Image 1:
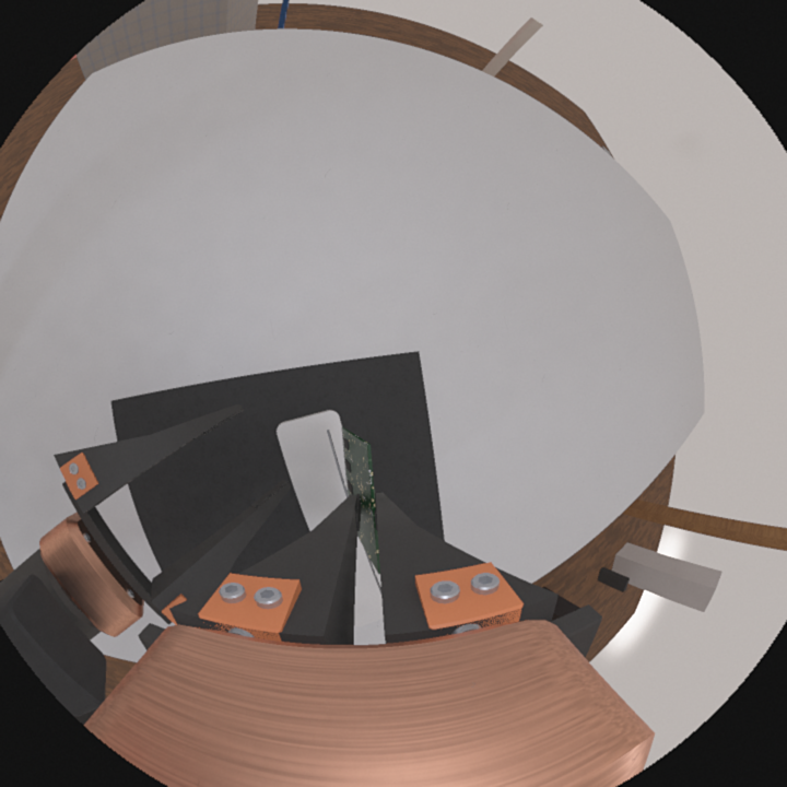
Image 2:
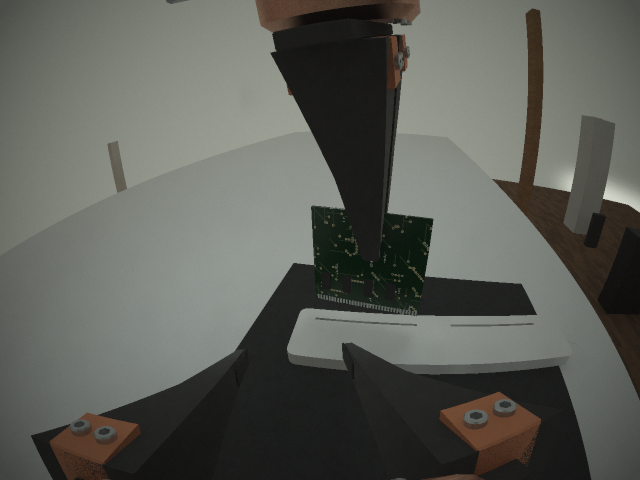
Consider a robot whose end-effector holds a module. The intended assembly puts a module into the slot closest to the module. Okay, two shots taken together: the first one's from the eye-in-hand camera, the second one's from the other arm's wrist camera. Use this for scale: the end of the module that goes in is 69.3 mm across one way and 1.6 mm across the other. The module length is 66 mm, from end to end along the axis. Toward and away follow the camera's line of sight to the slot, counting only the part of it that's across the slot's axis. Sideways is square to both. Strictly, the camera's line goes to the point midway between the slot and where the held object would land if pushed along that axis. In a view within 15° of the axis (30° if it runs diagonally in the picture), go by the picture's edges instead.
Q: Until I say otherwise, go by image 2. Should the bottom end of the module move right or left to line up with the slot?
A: Right
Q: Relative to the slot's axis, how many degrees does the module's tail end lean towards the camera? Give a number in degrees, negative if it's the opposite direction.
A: 0
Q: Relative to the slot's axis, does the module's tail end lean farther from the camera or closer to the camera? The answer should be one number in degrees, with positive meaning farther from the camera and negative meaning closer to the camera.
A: 0
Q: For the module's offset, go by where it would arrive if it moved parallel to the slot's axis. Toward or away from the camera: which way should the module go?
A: Toward the camera
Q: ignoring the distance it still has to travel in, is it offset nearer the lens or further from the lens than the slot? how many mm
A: further from the lens, 2 mm
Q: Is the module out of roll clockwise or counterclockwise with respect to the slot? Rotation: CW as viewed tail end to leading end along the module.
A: Clockwise
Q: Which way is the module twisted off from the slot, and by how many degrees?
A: Clockwise, 11°
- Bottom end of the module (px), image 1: (346, 477)
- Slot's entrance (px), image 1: (341, 475)
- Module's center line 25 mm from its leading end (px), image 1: (355, 489)
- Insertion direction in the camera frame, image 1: [-0.34, 0.03, 0.94]
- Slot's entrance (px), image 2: (366, 322)
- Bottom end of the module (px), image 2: (365, 306)
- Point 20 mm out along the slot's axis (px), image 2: (367, 299)
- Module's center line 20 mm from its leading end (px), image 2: (366, 282)
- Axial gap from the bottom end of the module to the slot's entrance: 0.012 m
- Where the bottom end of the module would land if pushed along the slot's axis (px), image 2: (364, 319)
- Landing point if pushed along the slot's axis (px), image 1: (343, 473)
